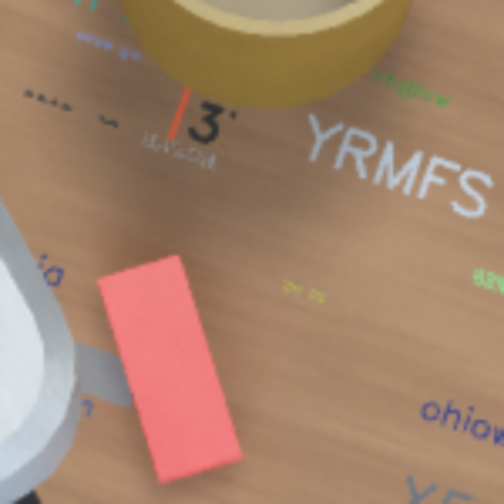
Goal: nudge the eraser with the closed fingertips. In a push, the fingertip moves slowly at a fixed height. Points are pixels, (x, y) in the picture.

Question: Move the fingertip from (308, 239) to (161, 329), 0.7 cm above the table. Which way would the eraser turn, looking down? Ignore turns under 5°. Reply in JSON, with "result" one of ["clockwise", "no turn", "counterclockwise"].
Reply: {"result": "counterclockwise"}
